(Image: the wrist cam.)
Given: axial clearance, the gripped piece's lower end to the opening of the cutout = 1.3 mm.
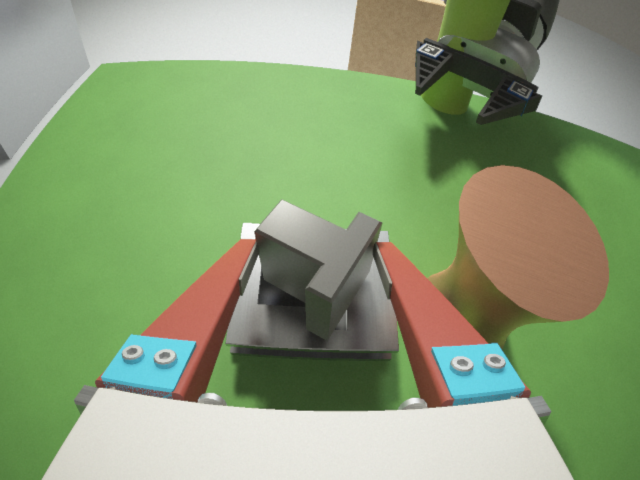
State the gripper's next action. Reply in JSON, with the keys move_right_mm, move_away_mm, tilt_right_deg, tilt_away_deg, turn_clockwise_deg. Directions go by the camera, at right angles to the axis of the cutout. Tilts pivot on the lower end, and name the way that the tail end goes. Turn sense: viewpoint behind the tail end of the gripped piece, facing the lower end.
{"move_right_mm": -4.0, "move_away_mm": -0.8, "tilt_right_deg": 3, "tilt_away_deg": -1, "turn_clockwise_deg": -30}
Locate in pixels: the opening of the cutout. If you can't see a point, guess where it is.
(302, 287)
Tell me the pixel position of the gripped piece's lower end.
(311, 285)
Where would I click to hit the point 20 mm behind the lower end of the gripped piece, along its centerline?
(311, 263)
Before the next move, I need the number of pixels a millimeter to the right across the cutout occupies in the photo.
2.1
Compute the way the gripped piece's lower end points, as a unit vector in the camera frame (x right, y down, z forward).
[-0.02, 0.58, 0.82]
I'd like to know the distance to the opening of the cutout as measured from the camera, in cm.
17.4 cm
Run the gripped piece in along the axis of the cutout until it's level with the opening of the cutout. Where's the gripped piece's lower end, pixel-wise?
(311, 286)
